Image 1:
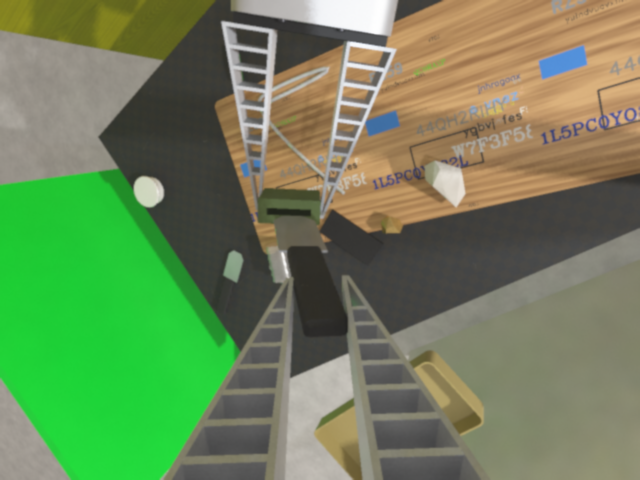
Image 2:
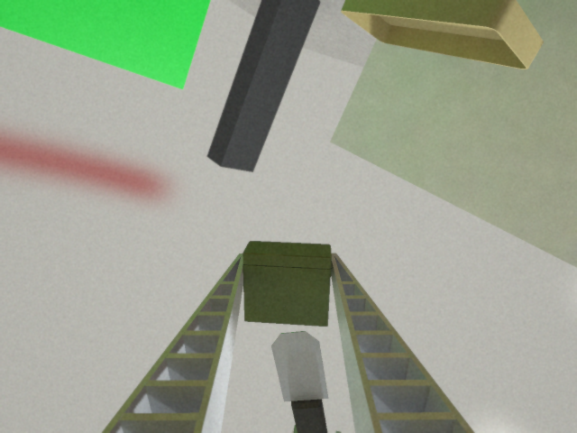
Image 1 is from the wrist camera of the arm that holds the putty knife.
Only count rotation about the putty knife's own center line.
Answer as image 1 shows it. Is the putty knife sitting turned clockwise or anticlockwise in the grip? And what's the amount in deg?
6° clockwise
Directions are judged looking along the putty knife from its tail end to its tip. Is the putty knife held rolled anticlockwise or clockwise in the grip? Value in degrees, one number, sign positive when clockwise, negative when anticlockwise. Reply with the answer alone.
6
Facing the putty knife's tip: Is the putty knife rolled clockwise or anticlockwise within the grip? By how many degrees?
6° anticlockwise
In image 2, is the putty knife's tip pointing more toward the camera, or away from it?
toward
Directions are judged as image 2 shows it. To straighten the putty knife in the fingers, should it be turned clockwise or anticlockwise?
clockwise
